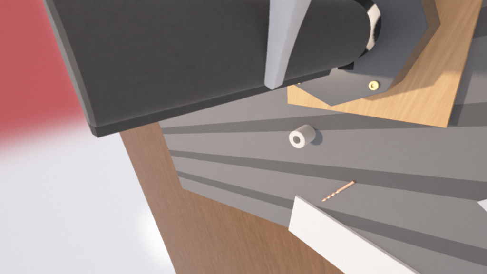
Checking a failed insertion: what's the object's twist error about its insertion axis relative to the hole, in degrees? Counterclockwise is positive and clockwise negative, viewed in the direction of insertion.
-24°
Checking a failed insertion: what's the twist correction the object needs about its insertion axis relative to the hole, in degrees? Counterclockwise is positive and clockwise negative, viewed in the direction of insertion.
24°
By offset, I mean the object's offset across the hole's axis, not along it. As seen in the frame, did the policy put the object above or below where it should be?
Below
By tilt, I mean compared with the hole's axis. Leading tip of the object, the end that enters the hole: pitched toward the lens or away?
Toward the lens
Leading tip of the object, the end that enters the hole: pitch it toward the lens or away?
Away
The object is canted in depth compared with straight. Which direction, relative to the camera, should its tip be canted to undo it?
Away from the camera
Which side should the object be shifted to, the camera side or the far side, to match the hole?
The far side, 1.0 mm.
